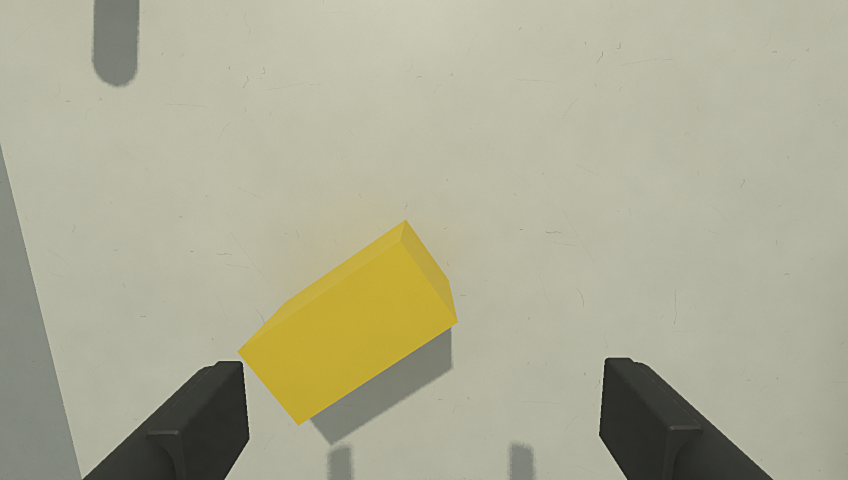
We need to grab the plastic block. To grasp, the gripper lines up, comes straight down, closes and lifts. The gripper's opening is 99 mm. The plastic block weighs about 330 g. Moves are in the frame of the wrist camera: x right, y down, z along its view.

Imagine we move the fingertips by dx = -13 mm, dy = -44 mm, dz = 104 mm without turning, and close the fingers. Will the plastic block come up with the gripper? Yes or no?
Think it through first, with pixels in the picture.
Open fingertips: (304, 240) and (494, 239)
Their height above the table: 54 mm
Way in: clear.
The fingers overlap it by 21 mm from their tips.
They meet a corner or a slope.
That's too steep for friction to hold.
Answer: No

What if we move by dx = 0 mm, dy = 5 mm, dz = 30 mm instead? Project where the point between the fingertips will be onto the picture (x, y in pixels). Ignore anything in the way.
(424, 381)

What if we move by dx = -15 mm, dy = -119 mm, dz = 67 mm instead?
(389, 70)

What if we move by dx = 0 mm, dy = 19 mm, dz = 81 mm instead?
(424, 375)

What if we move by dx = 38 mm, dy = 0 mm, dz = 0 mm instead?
(559, 399)

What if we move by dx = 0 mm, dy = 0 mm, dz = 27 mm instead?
(425, 370)

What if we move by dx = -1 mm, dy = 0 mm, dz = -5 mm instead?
(421, 406)

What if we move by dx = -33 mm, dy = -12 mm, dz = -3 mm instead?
(302, 360)

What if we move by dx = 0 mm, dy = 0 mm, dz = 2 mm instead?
(424, 396)
